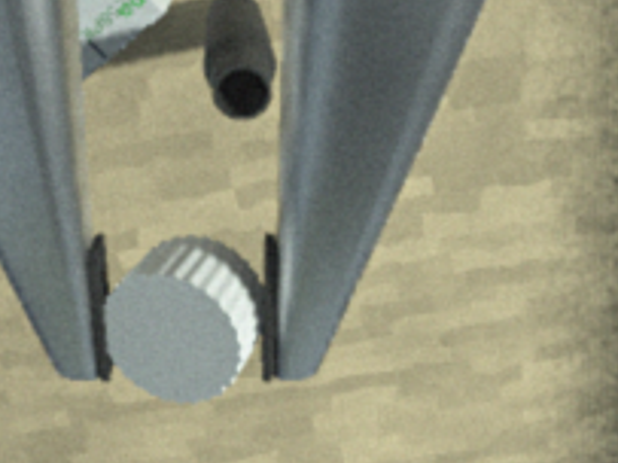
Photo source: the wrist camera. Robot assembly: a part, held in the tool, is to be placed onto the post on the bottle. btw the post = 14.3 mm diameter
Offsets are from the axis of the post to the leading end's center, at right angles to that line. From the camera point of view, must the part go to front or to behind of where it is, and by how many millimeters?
To front, 9.7 mm
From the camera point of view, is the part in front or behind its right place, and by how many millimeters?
Behind, 9.7 mm
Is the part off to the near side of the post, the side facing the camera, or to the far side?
far
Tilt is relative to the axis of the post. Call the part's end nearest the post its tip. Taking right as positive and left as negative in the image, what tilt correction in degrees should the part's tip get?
-19.0°
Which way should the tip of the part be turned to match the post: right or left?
Left
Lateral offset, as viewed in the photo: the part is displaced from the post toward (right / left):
Left
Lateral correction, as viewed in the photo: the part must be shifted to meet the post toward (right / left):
Right
